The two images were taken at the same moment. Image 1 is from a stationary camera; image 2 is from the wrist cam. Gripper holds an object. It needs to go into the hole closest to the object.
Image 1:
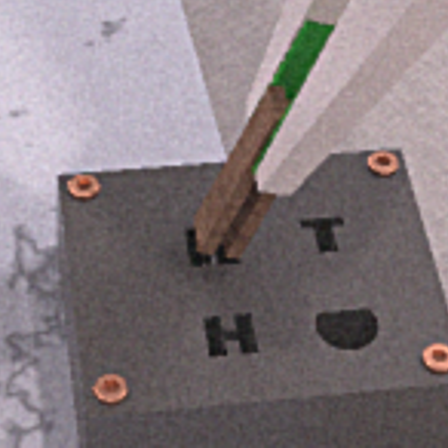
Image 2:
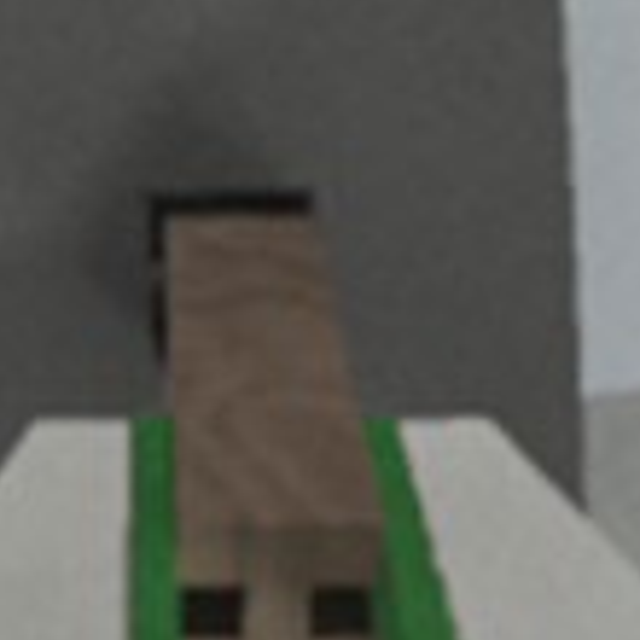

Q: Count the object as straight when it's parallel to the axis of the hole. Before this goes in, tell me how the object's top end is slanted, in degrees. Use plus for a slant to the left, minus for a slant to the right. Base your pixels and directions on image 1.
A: -19°
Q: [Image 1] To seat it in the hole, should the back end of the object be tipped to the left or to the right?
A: left
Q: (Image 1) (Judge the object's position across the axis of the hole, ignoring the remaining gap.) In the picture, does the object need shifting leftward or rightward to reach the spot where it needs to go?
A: It needs shifting leftward.
